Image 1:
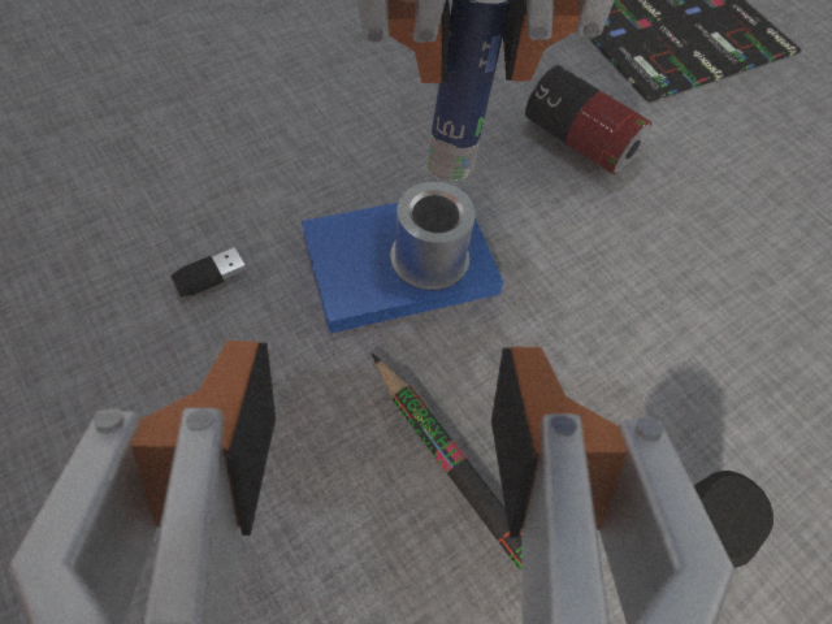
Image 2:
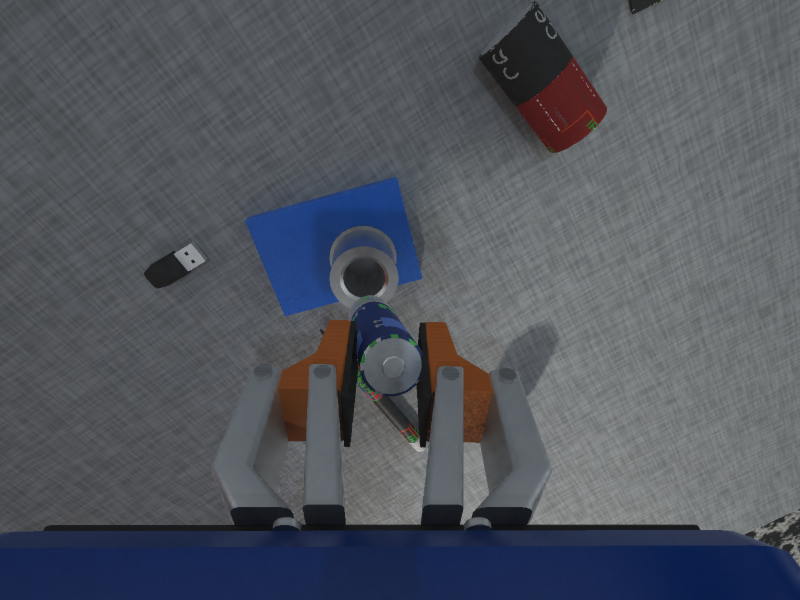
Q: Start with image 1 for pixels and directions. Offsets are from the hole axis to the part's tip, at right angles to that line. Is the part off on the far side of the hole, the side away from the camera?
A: No

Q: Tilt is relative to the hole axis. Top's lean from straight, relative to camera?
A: 13° away from the camera.

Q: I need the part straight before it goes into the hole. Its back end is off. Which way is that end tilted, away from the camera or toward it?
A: Away from the camera.

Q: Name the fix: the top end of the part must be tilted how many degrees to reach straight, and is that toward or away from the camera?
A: 13 degrees toward the camera

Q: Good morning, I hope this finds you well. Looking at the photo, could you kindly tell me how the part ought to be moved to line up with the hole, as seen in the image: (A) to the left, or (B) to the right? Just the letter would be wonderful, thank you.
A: A

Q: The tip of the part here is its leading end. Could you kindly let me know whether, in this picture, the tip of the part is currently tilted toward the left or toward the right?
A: The tip is tilted toward the left.
